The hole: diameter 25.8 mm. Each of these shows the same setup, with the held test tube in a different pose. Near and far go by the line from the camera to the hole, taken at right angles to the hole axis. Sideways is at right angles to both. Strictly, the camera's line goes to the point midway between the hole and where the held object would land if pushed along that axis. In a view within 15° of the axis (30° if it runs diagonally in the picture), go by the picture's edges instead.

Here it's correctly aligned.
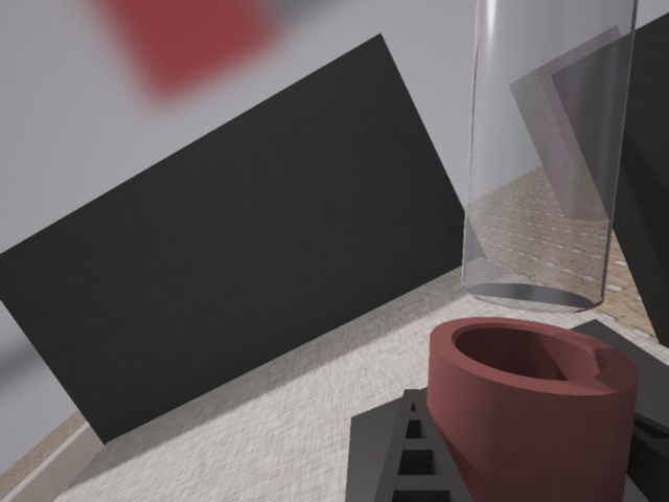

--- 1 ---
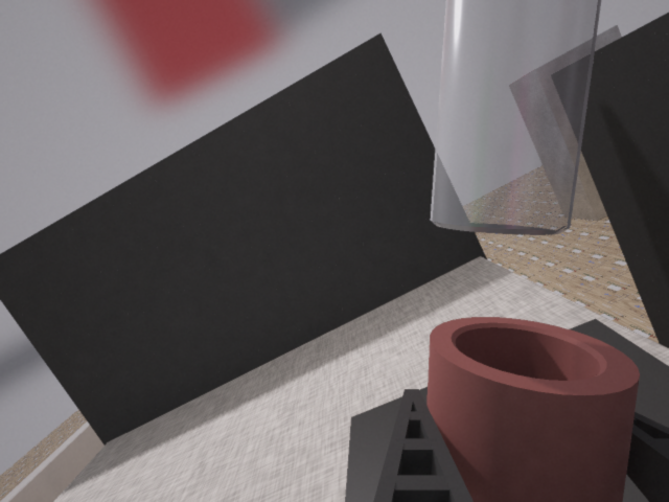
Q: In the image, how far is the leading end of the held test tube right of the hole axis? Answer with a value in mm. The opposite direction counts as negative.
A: -6

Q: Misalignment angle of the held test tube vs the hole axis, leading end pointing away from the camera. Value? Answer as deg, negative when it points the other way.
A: 0
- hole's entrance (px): (522, 346)
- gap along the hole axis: 24 mm

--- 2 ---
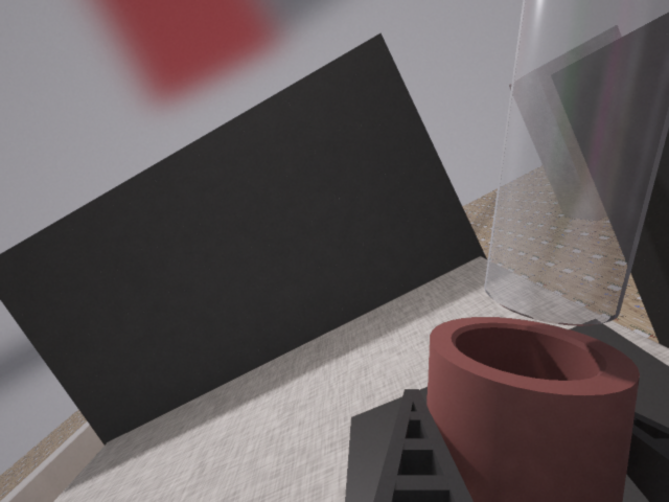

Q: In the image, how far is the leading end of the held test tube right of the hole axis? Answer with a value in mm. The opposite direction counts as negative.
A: +4

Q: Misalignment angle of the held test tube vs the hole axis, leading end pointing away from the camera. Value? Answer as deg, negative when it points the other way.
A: +7

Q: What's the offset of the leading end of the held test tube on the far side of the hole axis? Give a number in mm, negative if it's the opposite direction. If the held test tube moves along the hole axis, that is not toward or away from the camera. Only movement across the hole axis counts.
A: +7
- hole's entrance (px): (522, 346)
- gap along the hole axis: 8 mm

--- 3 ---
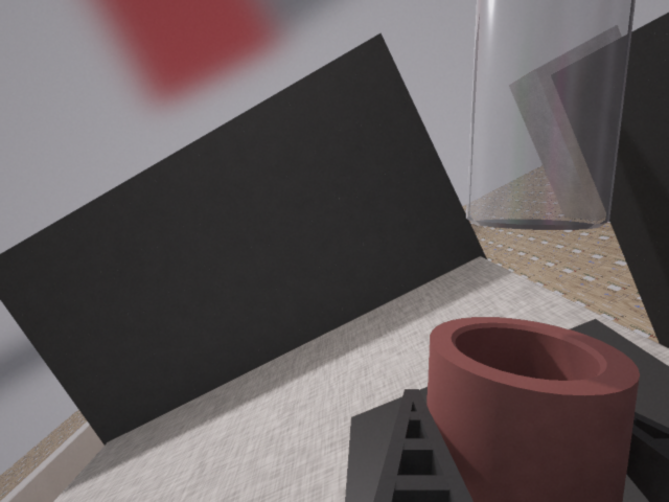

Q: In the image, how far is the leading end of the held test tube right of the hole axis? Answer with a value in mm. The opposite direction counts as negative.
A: 0

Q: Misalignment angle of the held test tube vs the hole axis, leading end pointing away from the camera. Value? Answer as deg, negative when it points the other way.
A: +2

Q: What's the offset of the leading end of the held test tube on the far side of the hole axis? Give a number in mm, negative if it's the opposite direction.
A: +2
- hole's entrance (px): (522, 346)
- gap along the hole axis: 25 mm

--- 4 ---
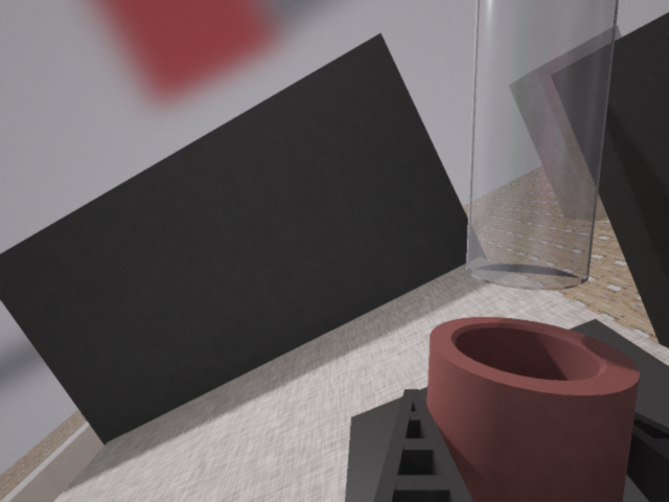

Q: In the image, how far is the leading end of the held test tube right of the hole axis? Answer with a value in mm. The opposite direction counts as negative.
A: -1

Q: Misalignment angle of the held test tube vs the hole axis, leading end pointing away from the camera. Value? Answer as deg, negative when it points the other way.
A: +4

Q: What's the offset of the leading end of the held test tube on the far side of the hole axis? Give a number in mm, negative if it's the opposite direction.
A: +12
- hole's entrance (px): (522, 346)
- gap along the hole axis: 12 mm
